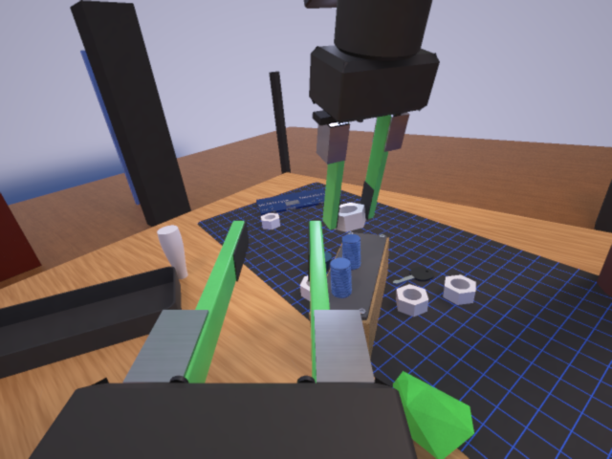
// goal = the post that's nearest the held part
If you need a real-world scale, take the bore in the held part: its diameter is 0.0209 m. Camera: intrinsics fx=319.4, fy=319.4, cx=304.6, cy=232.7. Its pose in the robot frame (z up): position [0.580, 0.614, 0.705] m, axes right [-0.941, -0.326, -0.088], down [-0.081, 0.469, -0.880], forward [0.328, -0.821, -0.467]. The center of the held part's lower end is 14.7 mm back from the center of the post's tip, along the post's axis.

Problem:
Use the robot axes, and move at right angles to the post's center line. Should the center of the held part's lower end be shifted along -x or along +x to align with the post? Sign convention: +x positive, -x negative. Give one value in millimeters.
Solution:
-2.3
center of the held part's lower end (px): [349, 224]
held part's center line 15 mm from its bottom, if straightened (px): [348, 211]
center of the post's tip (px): [351, 238]
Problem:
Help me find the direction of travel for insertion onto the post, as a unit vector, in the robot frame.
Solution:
[0.00, 0.00, -1.00]
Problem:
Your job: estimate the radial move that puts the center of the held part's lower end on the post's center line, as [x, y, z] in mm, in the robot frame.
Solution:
[-2.3, 2.9, 0.0]
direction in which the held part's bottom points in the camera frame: [0.18, 0.89, 0.41]
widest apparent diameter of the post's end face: 17 px
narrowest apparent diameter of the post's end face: 8 px
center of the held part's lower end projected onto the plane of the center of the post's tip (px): [349, 236]
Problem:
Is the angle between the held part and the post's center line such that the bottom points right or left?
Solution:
right
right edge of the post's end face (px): [359, 237]
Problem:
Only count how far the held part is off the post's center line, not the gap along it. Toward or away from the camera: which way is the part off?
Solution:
Away from the camera
